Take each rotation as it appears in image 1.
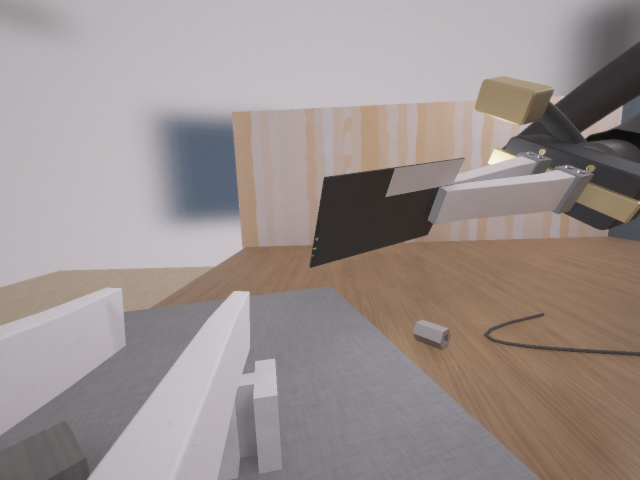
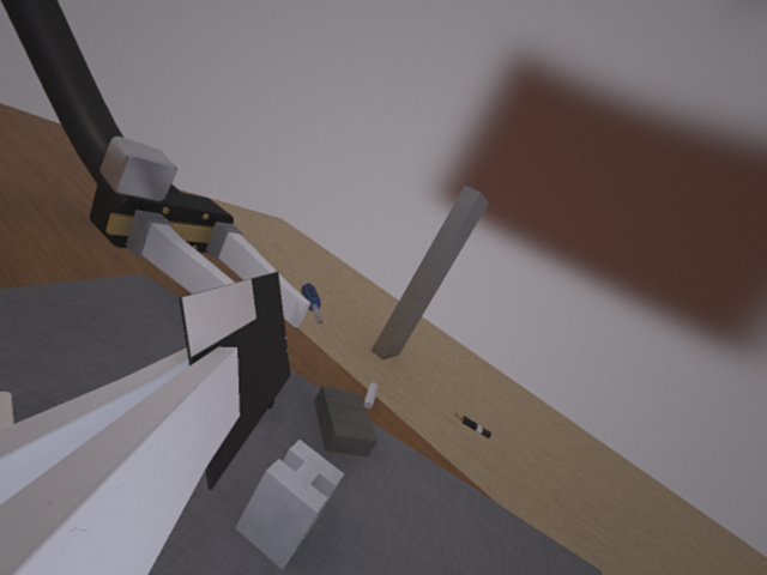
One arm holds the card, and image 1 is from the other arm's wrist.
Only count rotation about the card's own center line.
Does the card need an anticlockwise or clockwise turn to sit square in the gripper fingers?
Anticlockwise
